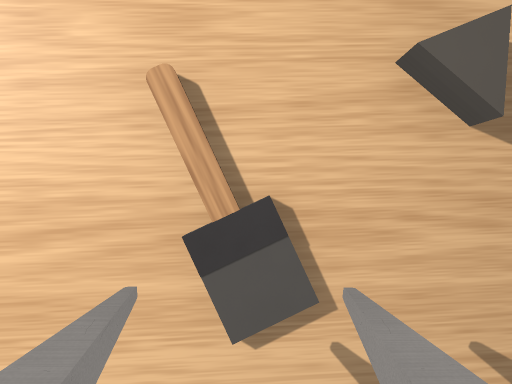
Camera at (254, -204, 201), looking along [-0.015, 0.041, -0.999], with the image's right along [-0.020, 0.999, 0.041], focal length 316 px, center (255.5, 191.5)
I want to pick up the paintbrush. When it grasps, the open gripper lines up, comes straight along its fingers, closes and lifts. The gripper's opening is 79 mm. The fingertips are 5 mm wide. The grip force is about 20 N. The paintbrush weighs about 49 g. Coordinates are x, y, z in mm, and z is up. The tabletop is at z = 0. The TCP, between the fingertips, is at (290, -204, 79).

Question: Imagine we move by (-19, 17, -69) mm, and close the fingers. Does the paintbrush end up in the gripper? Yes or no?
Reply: No

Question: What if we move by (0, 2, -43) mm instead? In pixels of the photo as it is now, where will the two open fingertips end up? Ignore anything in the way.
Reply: (169, 266) and (321, 267)

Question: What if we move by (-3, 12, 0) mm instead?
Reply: (168, 284) and (372, 285)

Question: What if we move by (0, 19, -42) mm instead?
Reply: (202, 267) and (353, 268)
